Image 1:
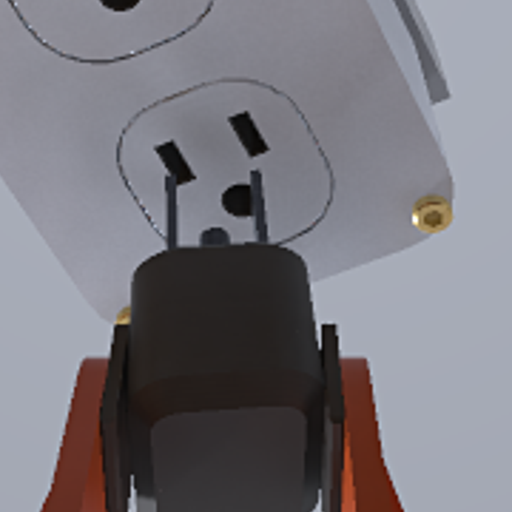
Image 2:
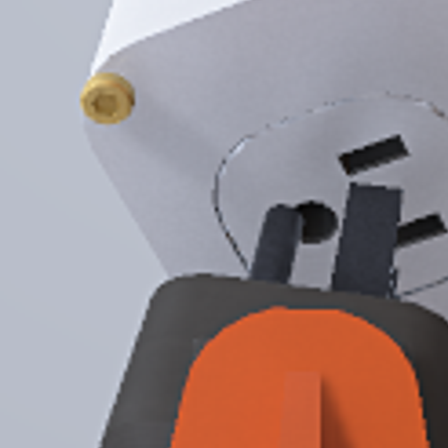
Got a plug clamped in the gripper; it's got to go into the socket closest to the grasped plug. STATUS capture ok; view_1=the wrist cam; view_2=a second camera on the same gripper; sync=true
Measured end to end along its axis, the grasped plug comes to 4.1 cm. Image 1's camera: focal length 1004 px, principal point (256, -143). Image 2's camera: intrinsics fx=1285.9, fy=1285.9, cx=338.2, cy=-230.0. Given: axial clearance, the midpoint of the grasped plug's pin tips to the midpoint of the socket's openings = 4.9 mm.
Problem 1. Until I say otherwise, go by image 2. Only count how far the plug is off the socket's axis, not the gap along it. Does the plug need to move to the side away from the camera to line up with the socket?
Yes

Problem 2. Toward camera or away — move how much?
1.9 mm away from the camera.

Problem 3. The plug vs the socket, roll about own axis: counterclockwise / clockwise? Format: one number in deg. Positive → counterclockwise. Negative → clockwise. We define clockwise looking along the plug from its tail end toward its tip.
-25

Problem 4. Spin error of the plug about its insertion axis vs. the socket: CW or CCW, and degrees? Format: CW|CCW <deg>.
CW 25

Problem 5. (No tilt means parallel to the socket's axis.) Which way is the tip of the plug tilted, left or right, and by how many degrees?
Right, 8 degrees
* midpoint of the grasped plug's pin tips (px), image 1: (213, 209)
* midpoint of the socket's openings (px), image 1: (226, 173)
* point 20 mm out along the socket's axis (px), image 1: (222, 267)
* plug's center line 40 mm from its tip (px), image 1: (229, 475)
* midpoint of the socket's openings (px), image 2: (355, 207)
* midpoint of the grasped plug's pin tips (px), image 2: (332, 222)
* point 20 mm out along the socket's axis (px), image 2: (356, 331)
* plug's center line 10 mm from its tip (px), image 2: (319, 288)
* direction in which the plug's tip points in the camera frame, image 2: [0.15, -0.43, 0.89]
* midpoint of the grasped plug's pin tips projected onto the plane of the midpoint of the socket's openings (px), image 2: (333, 195)
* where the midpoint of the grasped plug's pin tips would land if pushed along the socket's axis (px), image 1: (215, 187)

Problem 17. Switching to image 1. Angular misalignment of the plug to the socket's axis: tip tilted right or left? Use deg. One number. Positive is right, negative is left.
-5

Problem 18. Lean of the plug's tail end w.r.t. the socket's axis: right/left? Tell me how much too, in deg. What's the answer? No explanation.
right, 5°
